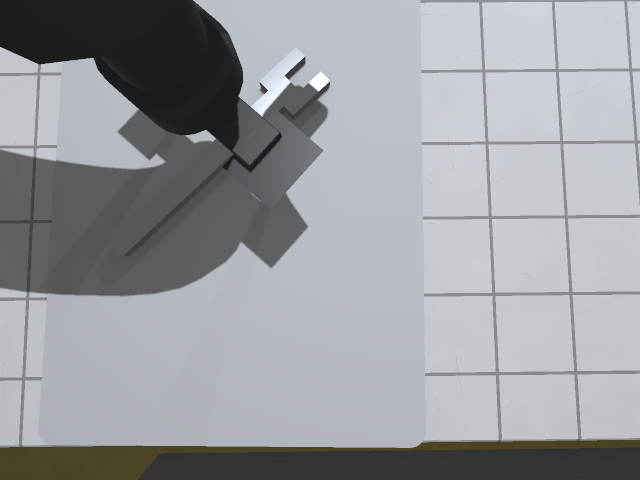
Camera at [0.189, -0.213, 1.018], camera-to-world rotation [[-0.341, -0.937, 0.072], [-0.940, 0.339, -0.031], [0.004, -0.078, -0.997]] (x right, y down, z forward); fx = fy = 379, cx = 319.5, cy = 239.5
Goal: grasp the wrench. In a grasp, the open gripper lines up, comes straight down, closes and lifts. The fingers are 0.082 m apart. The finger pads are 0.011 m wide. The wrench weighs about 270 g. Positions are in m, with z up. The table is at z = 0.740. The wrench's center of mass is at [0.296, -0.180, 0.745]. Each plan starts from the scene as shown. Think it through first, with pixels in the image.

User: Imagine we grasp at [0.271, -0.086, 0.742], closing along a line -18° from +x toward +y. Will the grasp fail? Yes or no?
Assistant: Open fingertips: [115, 168] and [115, 280]
Their height above the table: 0.002 m
Way in: clear.
The fingers overlap it by 0.007 m from their tips.
They meet a corner or a slope.
That's too steep for friction to hold.
Answer: Yes

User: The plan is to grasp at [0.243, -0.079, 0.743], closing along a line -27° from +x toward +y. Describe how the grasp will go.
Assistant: Open fingertips: [107, 320] and [126, 207]
Their height above the table: 0.003 m
Way in: clear.
The fingers overlap it by 0.006 m from their tips.
They only catch its edge, so the first finger pushes it aside.
Answer: A finger catches its edge, and pushes it aside.

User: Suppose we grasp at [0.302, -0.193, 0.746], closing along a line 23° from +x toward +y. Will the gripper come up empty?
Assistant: Open fingertips: [202, 95] and [278, 175]
Their height above the table: 0.006 m
Way in: clear.
The fingers overlap it by 0.004 m from their tips.
Width at the pads: 0.016 m
Once gripped, the pads press on it head-on.
Weight: about 270 g
Center of mass: [226, 148], 0.014 m horizontally from the middle of where it's gripped
The pads can hold that.
Answer: No.

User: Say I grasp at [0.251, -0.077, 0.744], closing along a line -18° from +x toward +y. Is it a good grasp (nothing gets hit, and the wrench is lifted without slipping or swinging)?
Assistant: Open fingertips: [111, 197] and [109, 311]
Their height above the table: 0.004 m
Way in: clear.
The fingers overlap it by 0.005 m from their tips.
They only catch its edge, so the first finger pushes it aside.
Answer: No

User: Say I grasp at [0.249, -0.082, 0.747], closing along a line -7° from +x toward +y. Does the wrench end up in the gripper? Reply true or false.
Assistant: Open fingertips: [104, 198] and [126, 310]
Their height above the table: 0.007 m
Way in: clear.
The fingers overlap it by 0.002 m from their tips.
They meet a corner or a slope.
That's too steep for friction to hold.
Answer: false
